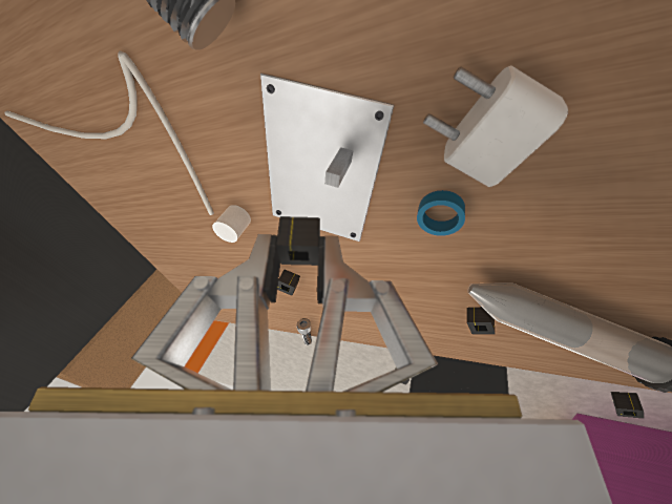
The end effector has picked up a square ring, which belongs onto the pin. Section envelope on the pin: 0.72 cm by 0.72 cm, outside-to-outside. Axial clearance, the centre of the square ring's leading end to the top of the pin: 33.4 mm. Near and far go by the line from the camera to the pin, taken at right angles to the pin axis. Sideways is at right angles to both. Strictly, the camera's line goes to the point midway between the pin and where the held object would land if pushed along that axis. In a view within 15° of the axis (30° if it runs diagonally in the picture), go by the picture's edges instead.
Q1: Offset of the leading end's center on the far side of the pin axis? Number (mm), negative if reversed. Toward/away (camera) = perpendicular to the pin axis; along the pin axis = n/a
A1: 3.4

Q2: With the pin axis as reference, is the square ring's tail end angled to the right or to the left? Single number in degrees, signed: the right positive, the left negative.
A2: 20

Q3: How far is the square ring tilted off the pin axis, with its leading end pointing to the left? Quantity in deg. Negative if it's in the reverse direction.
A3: 20

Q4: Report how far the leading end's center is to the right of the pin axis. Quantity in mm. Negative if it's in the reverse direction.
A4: -1.4

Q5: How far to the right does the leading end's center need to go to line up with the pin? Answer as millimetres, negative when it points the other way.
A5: 1.4

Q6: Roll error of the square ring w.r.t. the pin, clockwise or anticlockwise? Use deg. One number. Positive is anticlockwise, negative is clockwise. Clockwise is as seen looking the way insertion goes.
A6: 2
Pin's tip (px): (332, 179)
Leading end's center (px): (301, 227)
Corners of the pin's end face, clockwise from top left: (325, 171), (339, 175), (338, 187), (324, 184)
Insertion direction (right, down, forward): [0.30, -0.71, 0.64]
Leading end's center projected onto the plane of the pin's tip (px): (326, 183)
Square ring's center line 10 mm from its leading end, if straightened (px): (291, 244)
